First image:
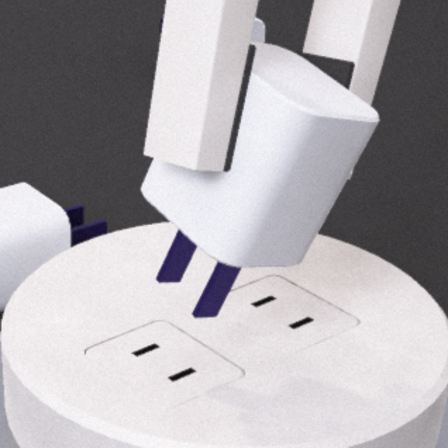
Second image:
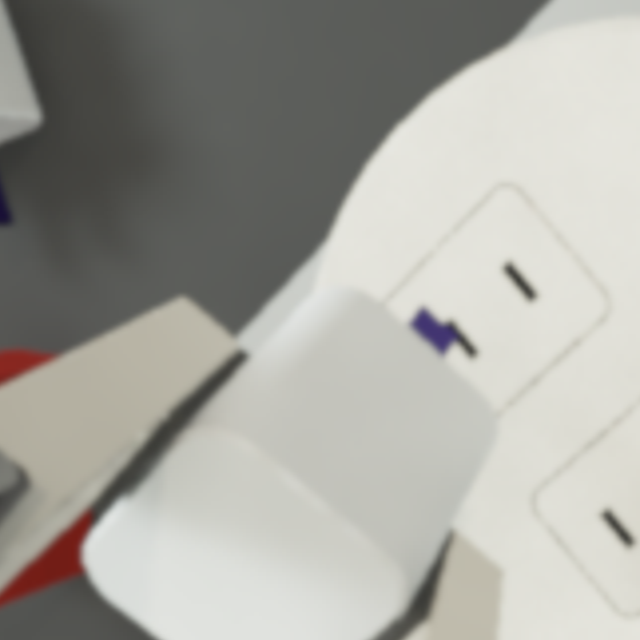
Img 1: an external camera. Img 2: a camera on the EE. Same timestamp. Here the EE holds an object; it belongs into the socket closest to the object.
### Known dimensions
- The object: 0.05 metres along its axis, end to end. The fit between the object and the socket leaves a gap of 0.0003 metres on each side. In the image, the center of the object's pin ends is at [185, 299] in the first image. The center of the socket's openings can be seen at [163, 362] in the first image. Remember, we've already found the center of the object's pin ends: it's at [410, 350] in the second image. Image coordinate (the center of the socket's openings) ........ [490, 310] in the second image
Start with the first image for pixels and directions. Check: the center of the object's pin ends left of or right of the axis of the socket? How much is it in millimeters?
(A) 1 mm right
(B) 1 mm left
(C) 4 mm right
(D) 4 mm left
C
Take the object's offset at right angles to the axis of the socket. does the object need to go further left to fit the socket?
yes
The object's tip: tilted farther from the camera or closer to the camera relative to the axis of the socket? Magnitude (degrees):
closer, 3 degrees
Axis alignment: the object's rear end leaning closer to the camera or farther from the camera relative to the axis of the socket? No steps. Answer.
farther
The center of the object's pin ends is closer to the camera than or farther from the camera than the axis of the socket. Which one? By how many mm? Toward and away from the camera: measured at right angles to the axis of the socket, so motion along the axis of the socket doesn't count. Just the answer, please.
closer, 4 mm
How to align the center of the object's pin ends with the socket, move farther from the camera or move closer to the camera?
farther
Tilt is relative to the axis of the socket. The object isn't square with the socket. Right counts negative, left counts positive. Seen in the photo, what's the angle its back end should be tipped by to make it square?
21°
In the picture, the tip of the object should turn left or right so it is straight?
right
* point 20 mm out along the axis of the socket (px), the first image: [167, 282]
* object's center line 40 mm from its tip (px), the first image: [270, 124]
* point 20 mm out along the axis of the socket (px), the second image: [433, 322]
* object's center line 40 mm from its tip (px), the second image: [281, 524]
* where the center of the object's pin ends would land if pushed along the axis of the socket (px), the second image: [465, 337]
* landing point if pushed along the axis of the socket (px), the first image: [181, 372]
